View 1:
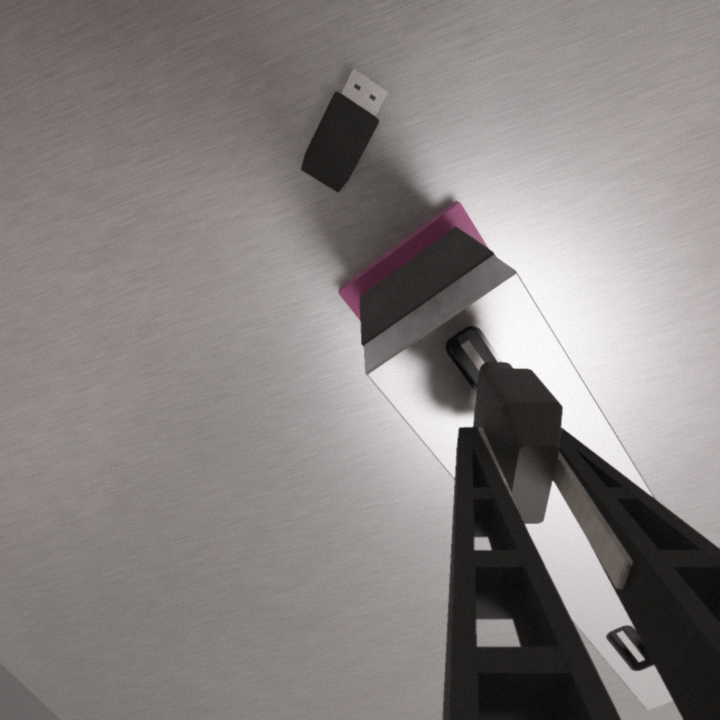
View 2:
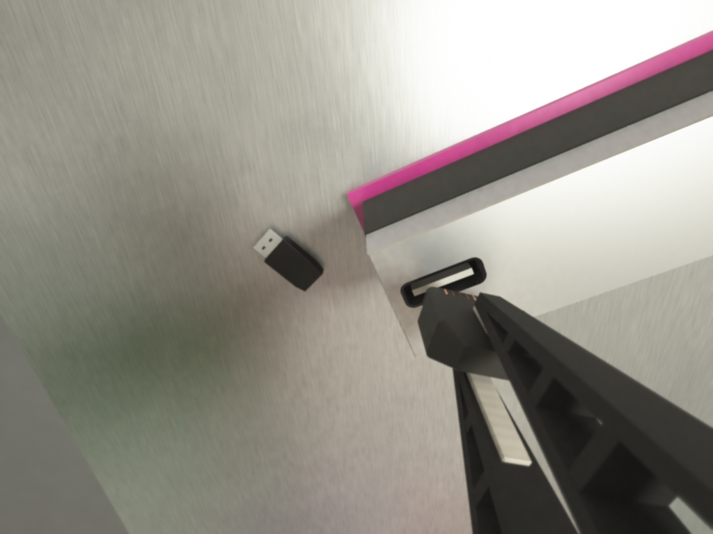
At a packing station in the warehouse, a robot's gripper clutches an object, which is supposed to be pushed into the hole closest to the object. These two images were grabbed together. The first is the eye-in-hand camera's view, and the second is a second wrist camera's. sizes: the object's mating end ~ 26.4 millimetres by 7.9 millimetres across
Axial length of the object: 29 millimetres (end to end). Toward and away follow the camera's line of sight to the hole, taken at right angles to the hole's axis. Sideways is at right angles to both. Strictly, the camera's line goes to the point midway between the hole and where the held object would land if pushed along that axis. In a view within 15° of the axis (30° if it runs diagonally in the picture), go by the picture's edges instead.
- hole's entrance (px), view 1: (486, 373)
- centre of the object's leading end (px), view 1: (490, 409)
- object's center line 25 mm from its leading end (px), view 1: (524, 473)
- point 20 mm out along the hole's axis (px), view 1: (510, 411)
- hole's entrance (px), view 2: (443, 283)
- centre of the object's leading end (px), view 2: (464, 304)
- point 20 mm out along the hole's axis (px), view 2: (458, 314)
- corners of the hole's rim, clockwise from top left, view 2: (401, 287), (478, 258), (485, 279), (409, 307)
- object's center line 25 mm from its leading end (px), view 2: (491, 354)
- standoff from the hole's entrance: 10 mm
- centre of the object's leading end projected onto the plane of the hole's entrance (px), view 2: (456, 289)
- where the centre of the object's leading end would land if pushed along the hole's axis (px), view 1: (479, 389)
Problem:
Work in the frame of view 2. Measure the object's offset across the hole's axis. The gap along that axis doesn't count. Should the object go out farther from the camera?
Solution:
No
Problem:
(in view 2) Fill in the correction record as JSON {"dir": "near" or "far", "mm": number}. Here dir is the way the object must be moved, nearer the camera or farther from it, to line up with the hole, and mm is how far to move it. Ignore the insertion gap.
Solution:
{"dir": "near", "mm": 4}
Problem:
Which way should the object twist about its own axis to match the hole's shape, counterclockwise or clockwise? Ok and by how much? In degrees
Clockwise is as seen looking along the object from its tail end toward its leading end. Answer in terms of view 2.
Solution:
counterclockwise, 37°
